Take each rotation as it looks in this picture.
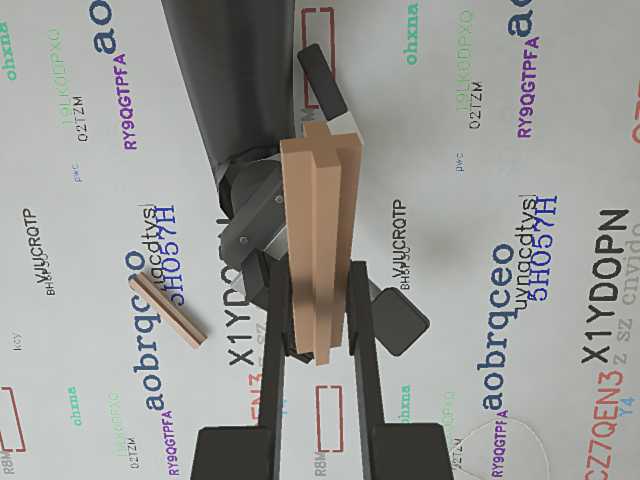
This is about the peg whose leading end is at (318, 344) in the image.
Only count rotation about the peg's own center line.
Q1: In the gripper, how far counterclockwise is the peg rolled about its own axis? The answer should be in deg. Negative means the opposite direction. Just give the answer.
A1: 10.0

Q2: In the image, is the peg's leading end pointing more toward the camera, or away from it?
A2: Away
